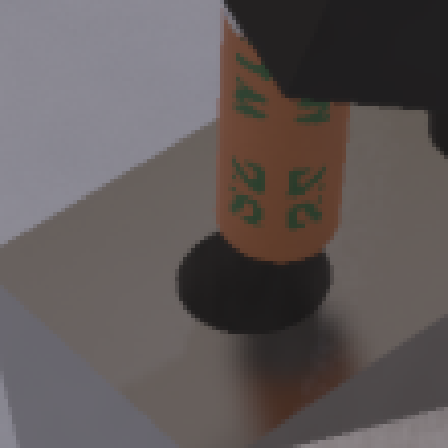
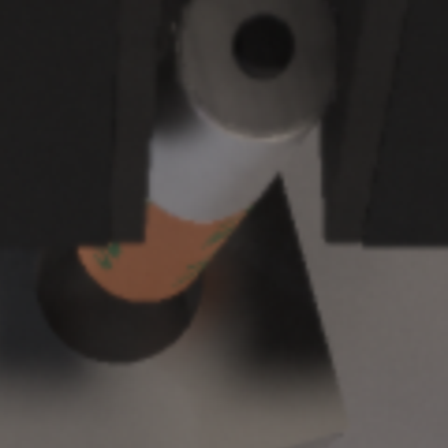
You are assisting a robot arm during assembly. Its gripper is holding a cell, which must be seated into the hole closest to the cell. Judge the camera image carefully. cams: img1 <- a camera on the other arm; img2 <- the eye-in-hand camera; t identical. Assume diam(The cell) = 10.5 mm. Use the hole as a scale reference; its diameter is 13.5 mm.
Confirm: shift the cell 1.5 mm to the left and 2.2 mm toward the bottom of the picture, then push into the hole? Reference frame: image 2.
No. Tilt the cell's top 7° to the left and 4° toward the bottom of the picture, pivoting on its lower end. Then make that move, and slide it straight in.
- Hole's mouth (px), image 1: (254, 277)
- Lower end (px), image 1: (277, 217)
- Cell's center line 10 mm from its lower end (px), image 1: (282, 136)
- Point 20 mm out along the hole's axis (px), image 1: (234, 106)
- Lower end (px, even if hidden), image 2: (142, 233)
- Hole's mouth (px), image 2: (119, 277)
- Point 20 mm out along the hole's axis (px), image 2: (128, 235)
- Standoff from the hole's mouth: 7.8 mm
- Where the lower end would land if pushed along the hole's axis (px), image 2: (138, 249)
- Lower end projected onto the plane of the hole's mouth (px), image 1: (284, 280)
